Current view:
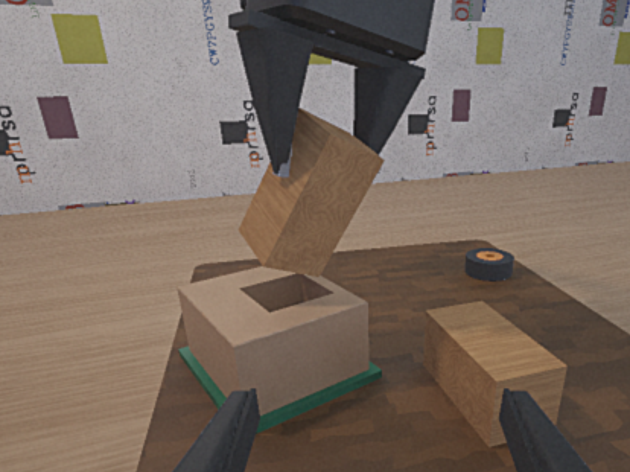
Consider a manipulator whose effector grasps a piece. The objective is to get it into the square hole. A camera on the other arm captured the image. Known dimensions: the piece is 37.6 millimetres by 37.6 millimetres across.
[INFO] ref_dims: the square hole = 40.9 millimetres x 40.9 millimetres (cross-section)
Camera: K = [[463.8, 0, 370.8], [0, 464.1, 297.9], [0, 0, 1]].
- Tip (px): (278, 253)
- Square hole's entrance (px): (286, 290)
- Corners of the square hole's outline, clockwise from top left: (238, 288), (299, 272), (334, 293), (269, 312)
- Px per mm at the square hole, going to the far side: 0.7
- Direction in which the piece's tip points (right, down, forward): [-0.50, 0.79, 0.36]
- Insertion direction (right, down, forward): [0.01, 0.91, 0.42]
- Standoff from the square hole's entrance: 20.5 mm
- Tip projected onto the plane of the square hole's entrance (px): (282, 286)
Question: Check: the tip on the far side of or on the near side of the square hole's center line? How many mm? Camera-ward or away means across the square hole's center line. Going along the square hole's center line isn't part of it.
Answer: Hard to tell from this view: somewhere between 3.0 mm to the far side and 13.0 mm to the far side. A closer look or another angle would help.
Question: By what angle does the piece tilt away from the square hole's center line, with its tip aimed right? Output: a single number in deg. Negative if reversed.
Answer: -30
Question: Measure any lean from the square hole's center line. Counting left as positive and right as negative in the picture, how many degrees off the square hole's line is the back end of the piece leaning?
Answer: -30°
